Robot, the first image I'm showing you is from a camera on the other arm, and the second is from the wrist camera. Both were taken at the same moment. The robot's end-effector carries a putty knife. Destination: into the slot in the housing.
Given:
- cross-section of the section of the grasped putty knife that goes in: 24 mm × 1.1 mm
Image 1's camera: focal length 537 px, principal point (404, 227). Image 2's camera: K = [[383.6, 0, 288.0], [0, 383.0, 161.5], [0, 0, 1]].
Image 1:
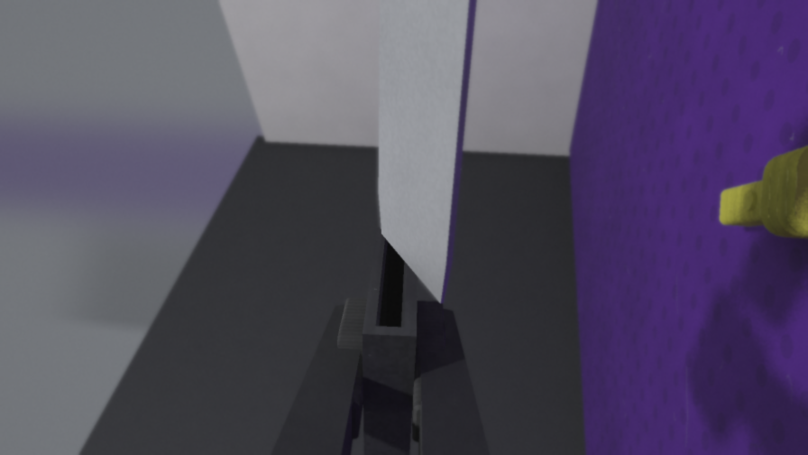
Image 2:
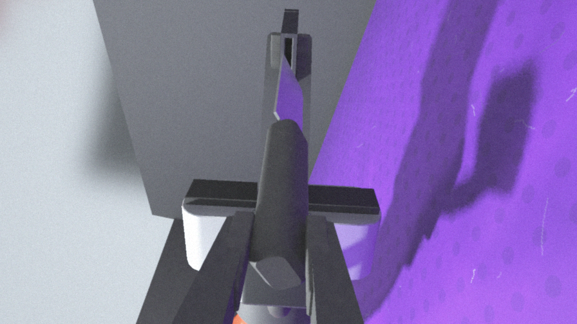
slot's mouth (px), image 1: (393, 274)
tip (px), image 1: (409, 265)
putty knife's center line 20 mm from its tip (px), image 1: (414, 156)
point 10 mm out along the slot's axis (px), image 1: (395, 226)
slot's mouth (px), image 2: (288, 63)
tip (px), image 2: (292, 72)
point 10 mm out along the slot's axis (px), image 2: (287, 71)
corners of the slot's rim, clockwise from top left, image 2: (285, 38), (292, 38), (290, 86), (283, 85)
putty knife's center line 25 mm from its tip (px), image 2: (291, 95)
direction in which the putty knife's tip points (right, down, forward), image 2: [0.04, -0.61, 0.79]
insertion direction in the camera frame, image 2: [0.04, -0.61, 0.79]
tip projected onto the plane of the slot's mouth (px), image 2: (292, 69)
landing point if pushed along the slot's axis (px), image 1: (408, 286)
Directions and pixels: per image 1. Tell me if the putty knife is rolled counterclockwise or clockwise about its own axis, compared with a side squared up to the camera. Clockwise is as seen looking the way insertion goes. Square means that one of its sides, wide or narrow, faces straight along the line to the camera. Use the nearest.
counterclockwise
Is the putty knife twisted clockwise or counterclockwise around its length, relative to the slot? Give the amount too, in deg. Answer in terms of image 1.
28 degrees counterclockwise
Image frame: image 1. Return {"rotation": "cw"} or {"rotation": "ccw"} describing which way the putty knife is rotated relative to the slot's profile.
{"rotation": "ccw"}
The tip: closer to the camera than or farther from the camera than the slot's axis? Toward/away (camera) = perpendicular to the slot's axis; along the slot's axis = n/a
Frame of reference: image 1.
closer
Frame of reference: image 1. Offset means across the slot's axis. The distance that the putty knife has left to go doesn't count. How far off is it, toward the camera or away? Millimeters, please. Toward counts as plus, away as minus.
+3 mm
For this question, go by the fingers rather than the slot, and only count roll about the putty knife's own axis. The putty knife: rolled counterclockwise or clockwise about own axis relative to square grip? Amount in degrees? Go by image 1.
28 degrees counterclockwise
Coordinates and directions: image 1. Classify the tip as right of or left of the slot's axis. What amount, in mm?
3 mm right
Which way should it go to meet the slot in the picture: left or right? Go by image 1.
Left
